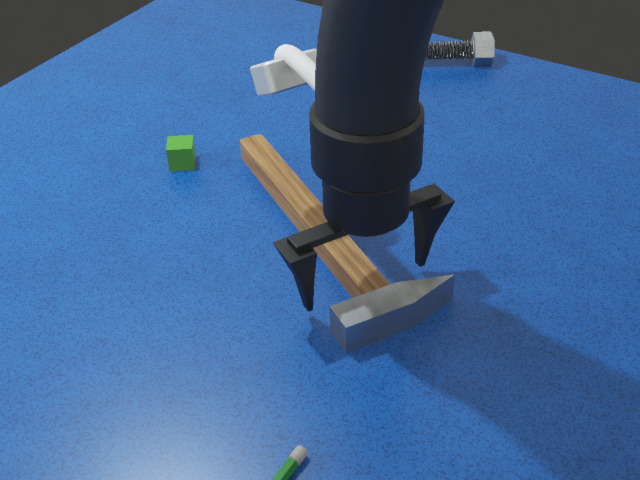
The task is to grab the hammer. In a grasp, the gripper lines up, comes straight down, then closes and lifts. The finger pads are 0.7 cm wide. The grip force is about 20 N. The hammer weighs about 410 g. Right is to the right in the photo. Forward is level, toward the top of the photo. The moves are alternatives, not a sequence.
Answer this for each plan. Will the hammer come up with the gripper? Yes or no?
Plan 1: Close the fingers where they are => Yes
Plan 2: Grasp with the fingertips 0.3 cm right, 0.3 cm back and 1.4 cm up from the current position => No
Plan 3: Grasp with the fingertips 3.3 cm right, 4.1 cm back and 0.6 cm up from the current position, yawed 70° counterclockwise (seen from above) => Yes
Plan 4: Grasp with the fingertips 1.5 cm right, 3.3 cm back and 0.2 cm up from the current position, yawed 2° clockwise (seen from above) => No
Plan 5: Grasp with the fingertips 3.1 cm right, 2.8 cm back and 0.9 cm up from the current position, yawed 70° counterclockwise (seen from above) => Yes
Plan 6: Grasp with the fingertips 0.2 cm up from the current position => Yes
